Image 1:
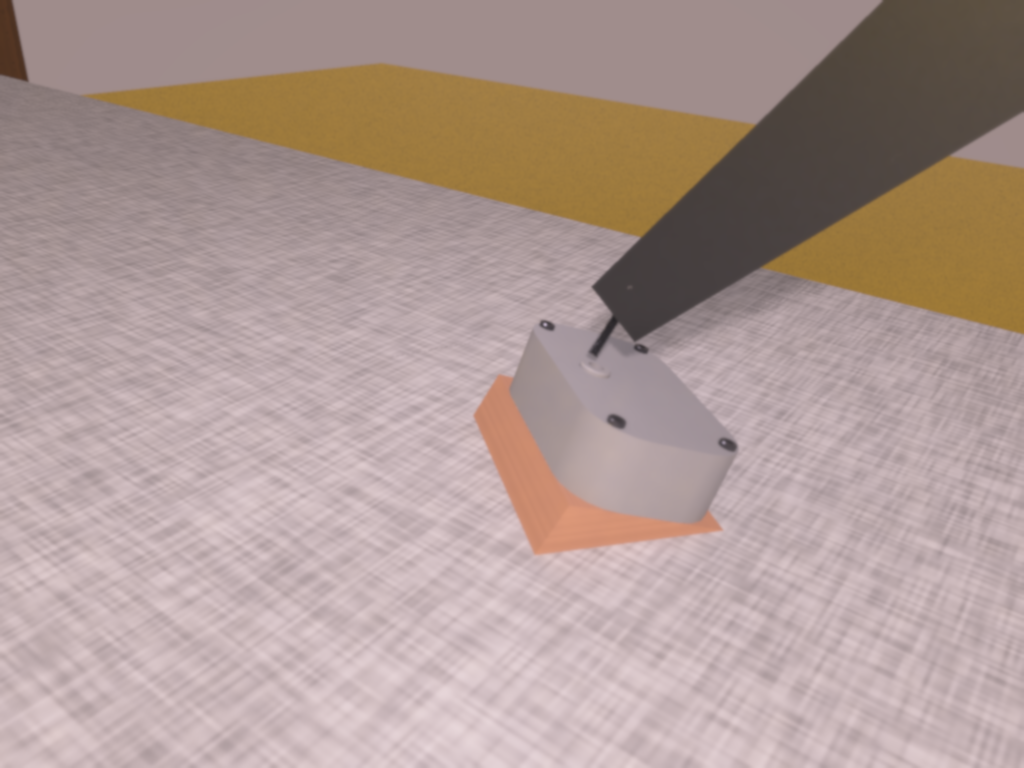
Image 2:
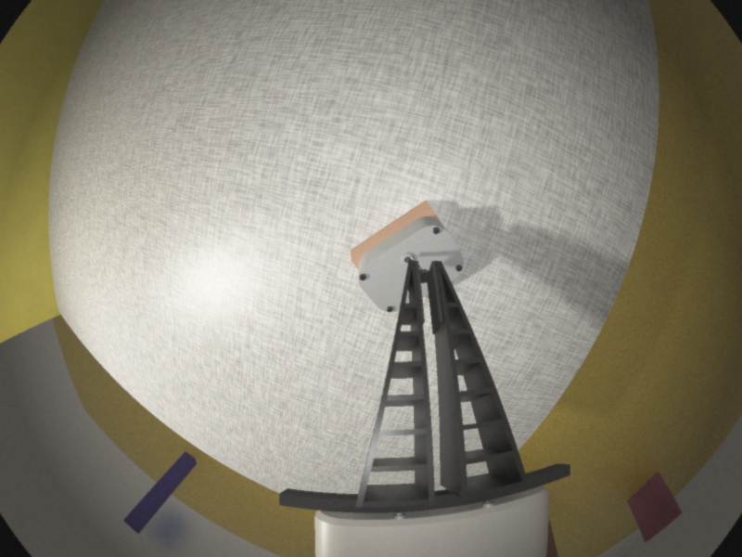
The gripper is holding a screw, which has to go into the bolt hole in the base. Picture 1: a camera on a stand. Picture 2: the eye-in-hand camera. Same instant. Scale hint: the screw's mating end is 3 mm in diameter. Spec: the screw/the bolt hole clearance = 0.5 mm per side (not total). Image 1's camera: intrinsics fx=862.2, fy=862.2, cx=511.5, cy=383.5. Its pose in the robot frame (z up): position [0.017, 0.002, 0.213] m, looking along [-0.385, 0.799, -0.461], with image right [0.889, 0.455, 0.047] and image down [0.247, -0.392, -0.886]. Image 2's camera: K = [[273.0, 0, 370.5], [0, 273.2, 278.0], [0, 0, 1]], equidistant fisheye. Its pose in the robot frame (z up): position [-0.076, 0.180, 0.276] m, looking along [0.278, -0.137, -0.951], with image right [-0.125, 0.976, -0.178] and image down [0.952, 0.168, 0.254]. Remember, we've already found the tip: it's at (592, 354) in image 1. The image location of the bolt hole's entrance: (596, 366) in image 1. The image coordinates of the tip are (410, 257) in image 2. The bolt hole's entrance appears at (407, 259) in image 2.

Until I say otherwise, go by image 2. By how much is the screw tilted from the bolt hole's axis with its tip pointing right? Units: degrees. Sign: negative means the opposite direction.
-12

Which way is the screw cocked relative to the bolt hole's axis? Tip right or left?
left

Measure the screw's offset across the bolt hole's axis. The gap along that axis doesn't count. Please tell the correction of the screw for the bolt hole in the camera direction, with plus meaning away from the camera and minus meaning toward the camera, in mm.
+1.6 mm

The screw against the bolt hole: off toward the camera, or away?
toward the camera

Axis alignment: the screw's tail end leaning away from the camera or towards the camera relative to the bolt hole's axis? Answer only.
away

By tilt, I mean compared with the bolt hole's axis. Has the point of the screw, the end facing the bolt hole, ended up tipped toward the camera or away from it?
Toward the camera

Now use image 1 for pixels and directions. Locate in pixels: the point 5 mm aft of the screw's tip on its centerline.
(603, 337)

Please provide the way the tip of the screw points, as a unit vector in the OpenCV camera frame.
[-0.53, 0.84, 0.13]

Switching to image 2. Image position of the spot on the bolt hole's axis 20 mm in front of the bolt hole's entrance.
(412, 276)

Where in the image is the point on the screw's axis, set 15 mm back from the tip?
(421, 273)

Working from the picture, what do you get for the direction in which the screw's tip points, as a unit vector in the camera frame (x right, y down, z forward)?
[-0.26, -0.59, 0.76]

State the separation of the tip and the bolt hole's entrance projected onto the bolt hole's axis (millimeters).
1.8 mm

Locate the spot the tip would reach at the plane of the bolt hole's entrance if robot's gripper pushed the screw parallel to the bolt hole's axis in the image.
(410, 256)

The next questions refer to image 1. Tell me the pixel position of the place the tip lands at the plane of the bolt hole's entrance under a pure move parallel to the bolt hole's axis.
(589, 361)

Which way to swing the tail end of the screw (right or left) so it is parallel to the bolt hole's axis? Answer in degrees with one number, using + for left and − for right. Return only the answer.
+10
